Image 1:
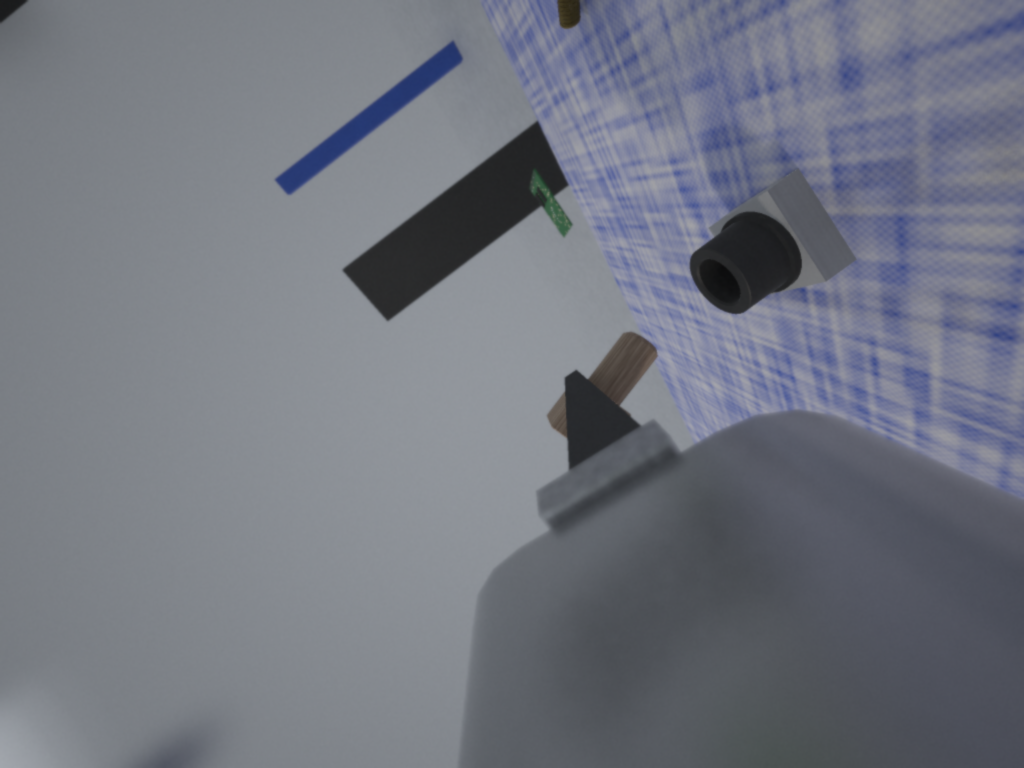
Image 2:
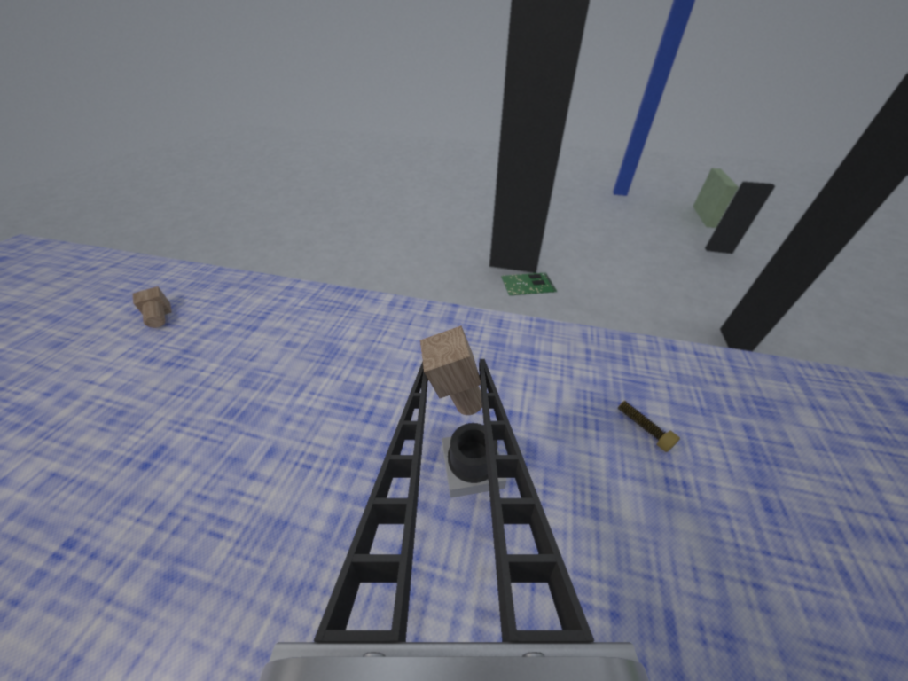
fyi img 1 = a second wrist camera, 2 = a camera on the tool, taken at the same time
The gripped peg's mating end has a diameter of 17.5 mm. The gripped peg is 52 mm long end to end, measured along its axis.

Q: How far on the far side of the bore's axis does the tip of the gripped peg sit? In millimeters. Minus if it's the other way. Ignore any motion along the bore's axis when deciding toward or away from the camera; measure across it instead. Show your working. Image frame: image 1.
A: Image 1: tip at [643, 341], bore at [717, 282]
Image 2: tip at [470, 404], bore at [474, 442]
Let g be the gap along the axis, d the offset away from image 1's camera, and s the offset downward in image 1
s ≈ 1.3 mm
In image 1 it looks 34.6 mm out along the axis: 0.88 g + 0.48 d = 34.6
In image 2 it looks 21.9 mm out along the axis: 0.49 g + 0.78 d - 0.39 s = 21.9
Solving: g = 36.0 mm, d = 6.1 mm
So: 6.1
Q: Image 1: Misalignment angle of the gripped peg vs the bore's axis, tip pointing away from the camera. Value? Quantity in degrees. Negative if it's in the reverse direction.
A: -5
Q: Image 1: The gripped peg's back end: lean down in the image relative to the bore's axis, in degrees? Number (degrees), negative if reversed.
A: 17
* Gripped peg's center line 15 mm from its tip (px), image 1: [621, 369]
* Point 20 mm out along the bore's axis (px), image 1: [677, 312]
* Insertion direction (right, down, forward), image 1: [0.81, -0.59, -0.03]
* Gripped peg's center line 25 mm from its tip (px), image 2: [458, 379]
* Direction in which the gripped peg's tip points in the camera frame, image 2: [0.30, 0.68, 0.67]
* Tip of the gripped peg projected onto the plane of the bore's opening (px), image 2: [469, 436]
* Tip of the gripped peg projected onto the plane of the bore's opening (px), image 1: [713, 289]
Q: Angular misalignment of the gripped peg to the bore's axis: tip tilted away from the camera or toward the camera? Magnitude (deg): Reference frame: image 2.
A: Away, 3 degrees
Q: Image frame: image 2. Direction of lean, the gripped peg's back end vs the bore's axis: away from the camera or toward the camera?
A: Toward
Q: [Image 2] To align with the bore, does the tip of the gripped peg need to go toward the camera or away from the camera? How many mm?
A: Toward, 4.6 mm
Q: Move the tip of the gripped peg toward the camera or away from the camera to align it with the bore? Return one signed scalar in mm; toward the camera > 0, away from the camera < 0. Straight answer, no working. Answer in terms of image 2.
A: 4.6
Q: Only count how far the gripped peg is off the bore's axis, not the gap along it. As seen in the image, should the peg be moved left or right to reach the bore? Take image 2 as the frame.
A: Right
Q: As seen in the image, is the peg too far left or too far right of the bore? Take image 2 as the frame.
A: Too far left
